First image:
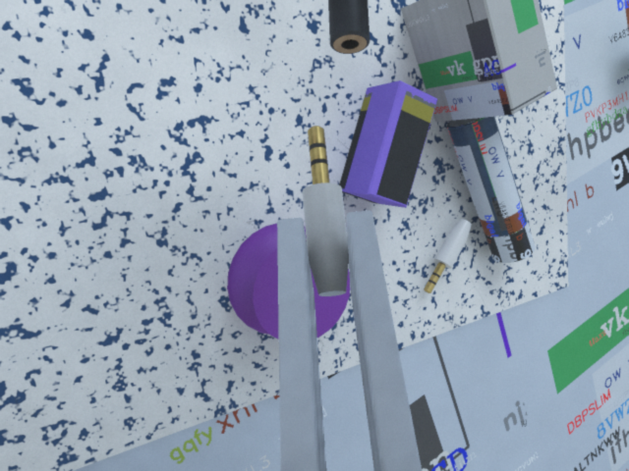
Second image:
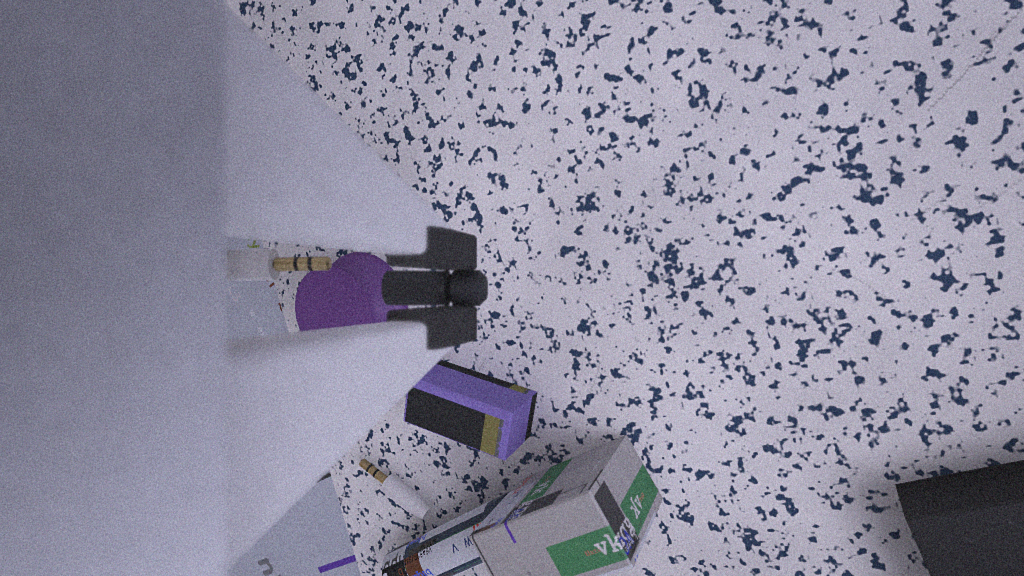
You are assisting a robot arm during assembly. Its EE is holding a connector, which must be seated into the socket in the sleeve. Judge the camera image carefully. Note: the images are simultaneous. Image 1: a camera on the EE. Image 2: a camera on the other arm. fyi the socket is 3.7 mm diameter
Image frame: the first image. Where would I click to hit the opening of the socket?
(350, 44)

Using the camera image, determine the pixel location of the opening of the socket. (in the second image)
(386, 287)

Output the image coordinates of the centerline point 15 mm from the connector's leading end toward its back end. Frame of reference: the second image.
(270, 264)

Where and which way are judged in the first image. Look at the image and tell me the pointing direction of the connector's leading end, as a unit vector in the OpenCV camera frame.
[-0.08, -0.95, 0.30]

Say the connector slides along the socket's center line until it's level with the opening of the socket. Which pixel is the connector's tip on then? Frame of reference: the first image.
(313, 55)

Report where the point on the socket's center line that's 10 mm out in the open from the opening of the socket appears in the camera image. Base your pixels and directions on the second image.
(346, 287)

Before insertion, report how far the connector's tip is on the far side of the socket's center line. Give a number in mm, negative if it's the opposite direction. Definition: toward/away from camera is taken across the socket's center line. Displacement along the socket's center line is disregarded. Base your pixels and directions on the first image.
3.3

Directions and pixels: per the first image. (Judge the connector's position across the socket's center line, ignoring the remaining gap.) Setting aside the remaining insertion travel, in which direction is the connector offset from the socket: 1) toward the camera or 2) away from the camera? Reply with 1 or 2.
2

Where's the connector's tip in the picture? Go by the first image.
(315, 128)

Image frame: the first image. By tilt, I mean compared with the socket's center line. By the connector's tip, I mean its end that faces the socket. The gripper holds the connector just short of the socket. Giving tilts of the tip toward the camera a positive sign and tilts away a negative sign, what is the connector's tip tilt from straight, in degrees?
-7°

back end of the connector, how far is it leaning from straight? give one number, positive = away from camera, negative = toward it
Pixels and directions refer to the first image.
-7°

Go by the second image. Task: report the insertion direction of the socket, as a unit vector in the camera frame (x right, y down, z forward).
[0.99, 0.00, -0.13]

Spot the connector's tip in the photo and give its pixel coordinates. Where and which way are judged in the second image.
(330, 263)

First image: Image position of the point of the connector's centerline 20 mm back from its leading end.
(324, 219)

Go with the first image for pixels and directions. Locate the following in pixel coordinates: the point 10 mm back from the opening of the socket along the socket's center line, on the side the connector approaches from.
(352, 89)

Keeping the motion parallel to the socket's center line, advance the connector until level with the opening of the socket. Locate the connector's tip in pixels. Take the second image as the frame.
(394, 263)

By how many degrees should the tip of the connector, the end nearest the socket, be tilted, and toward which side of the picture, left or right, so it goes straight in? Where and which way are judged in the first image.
4° to the right

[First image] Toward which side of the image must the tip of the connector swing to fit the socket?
Right

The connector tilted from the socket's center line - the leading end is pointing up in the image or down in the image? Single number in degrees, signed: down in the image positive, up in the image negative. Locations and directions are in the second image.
-1
